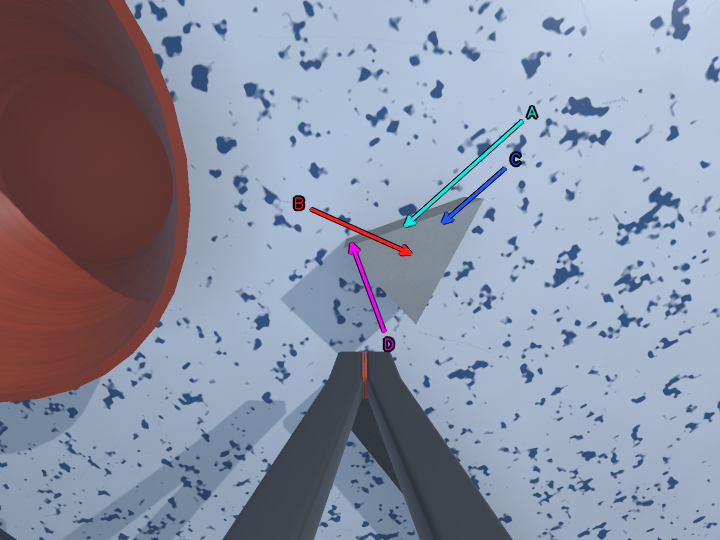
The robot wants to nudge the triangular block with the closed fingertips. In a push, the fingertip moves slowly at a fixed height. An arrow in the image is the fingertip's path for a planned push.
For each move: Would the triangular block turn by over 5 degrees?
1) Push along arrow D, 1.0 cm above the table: Yes.
